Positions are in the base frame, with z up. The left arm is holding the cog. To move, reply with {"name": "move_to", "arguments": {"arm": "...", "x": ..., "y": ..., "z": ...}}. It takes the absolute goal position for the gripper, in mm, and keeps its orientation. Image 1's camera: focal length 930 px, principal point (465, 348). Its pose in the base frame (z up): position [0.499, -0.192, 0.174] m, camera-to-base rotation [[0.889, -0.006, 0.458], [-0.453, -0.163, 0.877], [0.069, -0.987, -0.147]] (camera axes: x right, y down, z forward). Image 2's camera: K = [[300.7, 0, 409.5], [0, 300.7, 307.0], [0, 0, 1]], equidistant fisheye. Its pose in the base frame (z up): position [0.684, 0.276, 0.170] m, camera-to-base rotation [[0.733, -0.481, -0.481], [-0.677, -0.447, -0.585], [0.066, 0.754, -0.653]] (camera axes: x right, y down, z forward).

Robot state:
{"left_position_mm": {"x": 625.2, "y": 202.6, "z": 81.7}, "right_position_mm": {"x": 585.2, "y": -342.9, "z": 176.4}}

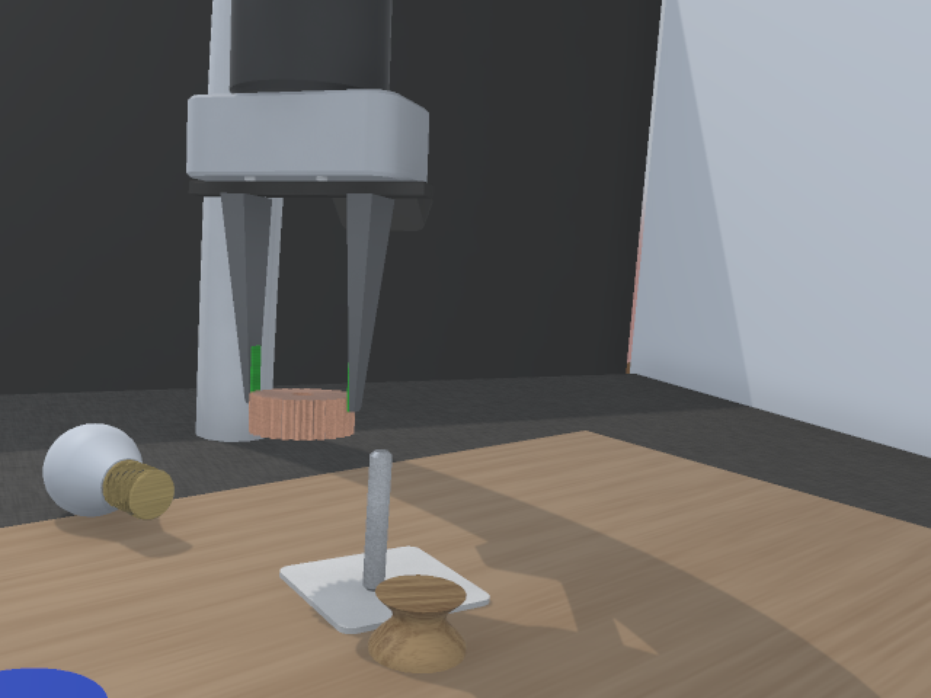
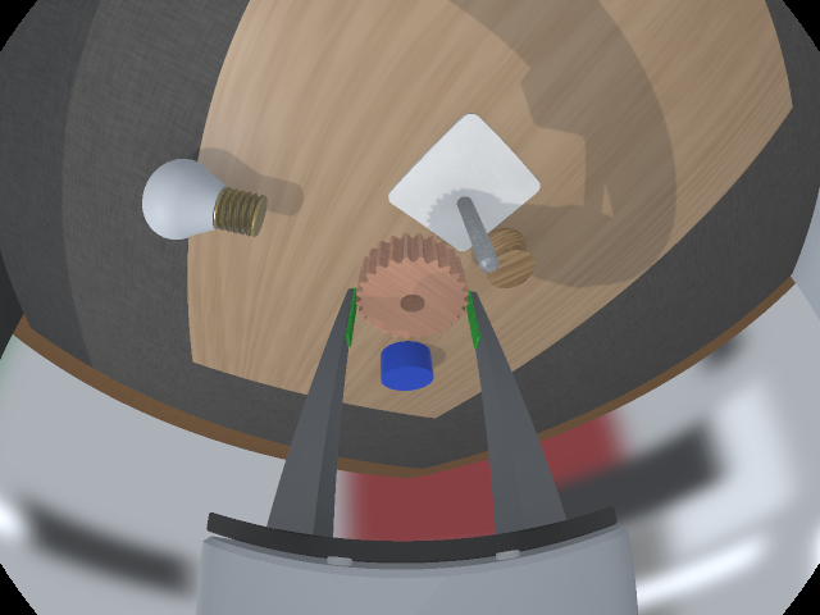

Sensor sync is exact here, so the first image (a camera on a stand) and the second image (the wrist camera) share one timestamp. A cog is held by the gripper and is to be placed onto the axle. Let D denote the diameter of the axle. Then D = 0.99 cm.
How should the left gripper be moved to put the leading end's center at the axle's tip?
{"name": "move_to", "arguments": {"arm": "left", "x": 653.7, "y": 177.4, "z": 77.9}}
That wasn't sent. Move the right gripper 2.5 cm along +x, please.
{"name": "move_to", "arguments": {"arm": "right", "x": 610.2, "y": -342.9, "z": 176.4}}
